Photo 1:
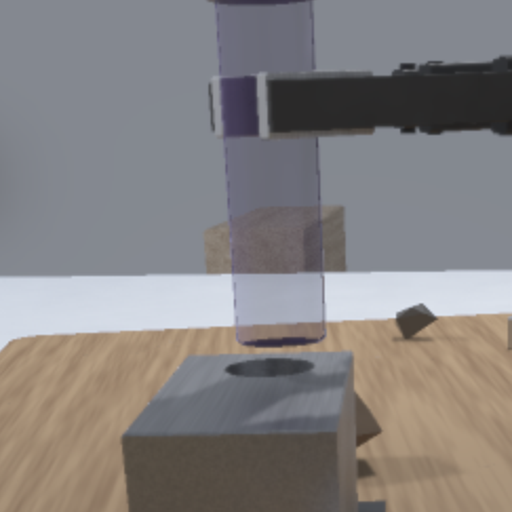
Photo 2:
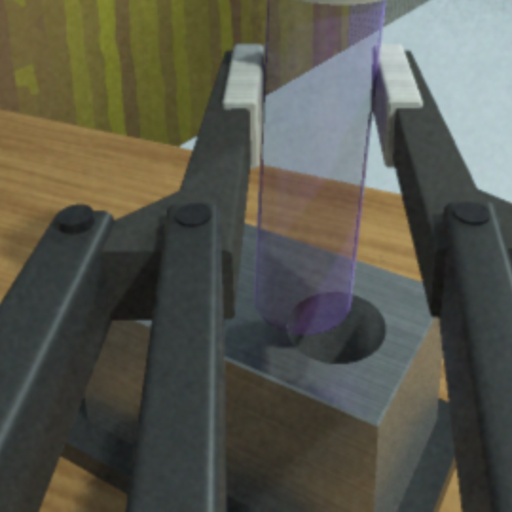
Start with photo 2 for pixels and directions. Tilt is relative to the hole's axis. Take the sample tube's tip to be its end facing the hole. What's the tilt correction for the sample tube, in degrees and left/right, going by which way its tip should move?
4° right

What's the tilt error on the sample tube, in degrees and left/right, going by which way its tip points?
4° left

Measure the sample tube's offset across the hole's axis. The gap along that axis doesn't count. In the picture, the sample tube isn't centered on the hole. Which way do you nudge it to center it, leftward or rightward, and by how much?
Rightward, 8.2 mm

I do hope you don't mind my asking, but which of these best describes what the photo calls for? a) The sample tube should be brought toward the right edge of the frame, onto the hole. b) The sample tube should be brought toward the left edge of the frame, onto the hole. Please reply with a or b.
a
